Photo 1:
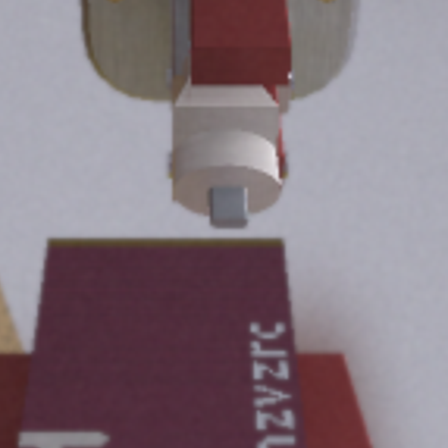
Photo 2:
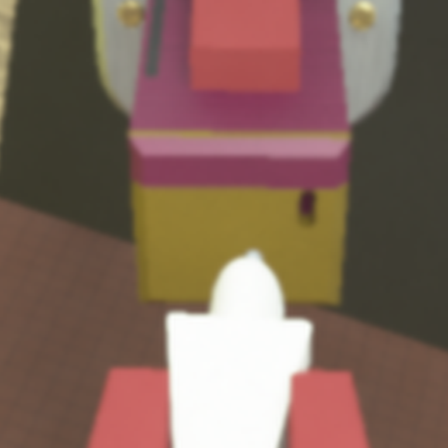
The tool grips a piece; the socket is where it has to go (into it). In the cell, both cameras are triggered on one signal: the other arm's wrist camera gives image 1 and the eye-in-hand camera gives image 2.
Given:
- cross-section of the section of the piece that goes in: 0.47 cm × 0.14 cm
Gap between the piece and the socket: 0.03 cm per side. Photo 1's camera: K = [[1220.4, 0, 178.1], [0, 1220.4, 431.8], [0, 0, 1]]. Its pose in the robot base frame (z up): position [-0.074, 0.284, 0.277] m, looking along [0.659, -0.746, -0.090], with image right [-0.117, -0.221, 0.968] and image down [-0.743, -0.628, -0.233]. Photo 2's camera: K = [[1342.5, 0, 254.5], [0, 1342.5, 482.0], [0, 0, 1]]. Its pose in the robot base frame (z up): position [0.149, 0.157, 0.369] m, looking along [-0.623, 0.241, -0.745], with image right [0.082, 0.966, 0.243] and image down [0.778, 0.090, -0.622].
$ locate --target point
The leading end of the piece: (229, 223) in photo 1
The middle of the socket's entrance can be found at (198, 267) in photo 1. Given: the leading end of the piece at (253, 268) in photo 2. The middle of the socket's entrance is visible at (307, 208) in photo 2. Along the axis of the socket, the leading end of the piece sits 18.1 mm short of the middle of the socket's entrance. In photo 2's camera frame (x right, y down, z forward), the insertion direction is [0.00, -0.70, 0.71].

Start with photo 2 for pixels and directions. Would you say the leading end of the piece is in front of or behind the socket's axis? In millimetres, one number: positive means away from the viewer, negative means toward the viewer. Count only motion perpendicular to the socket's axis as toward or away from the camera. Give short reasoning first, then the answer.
Photo 2: leading end at (253, 268), socket at (307, 208)
Photo 1: leading end at (229, 223), socket at (198, 267)
Let g be the gap along the axis, d the offset away from photo 2's camera, and s the offset to the right in photo 2
s ≈ -6.3 mm
In photo 2 it looks 6.0 mm out along the axis: 0.55 g + 0.84 d + 0.03 s = 6.0
In photo 1 it looks 3.9 mm across the axis (right is positive): -1.0 d + 0.07 s = 3.9
Solving: g = 17.9 mm, d = -4.3 mm
So: -4.3
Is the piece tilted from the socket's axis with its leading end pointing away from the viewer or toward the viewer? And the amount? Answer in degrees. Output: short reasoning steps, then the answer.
If it were straight, the piece would be seen about 35° from end-on
It's seen about 36° from end-on
Its rear end leans 36 - 35 = 1° away from the viewer, so its leading end points toward the viewer
So: 1° toward
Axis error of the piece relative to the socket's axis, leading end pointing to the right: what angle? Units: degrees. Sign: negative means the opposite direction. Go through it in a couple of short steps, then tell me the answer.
Leading end at (253, 268)
20 mm back along its center line: (237, 388)
If it were straight, that would be at (252, 388)
The difference has a component of 15.6 px to the left
At about 10.21 px/mm, that's 15.6 / 10.21 = 1.5 mm
Its rear end leans asin(1.5 / 20) = 4° that way, so its leading end points to the right
So: 4
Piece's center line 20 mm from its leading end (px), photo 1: (224, 147)
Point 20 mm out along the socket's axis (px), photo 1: (196, 166)
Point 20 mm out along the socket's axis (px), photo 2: (312, 310)
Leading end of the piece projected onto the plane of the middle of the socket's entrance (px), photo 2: (253, 178)
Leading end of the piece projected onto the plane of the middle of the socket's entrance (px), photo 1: (234, 316)
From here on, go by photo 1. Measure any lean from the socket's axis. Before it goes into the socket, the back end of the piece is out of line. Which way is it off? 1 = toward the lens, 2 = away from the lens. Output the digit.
2
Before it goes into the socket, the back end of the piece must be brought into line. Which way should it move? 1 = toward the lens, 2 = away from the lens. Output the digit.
1
